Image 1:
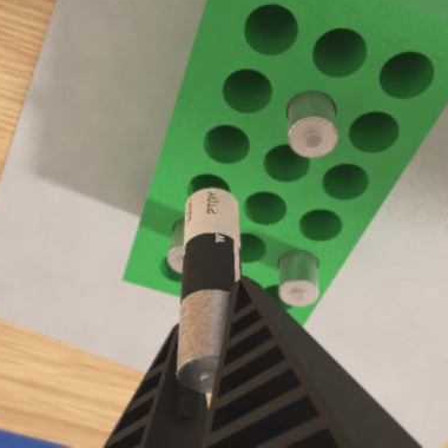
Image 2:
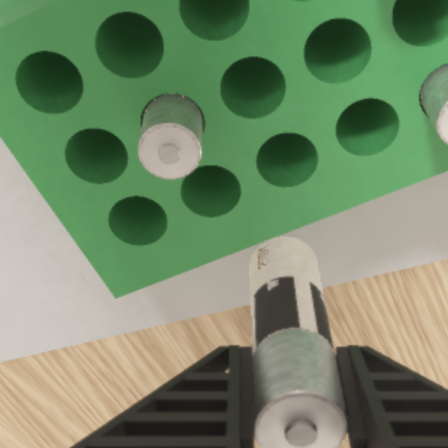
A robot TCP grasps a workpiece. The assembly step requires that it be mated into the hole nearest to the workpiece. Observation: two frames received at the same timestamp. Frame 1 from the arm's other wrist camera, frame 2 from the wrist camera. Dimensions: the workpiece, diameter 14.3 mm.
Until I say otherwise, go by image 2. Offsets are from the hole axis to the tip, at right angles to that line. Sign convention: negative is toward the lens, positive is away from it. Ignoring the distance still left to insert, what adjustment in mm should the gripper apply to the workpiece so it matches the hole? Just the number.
-3.4
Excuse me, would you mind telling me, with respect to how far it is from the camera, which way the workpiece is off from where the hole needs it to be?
Too far from the camera
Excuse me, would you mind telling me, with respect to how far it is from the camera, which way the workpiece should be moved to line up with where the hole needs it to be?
Nearer the camera
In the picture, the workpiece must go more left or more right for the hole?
More right
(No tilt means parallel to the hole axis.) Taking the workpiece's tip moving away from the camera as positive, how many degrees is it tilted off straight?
7°
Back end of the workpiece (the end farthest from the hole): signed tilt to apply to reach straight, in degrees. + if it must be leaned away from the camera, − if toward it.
7°
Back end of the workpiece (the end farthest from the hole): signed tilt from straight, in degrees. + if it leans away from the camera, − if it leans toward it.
-7°
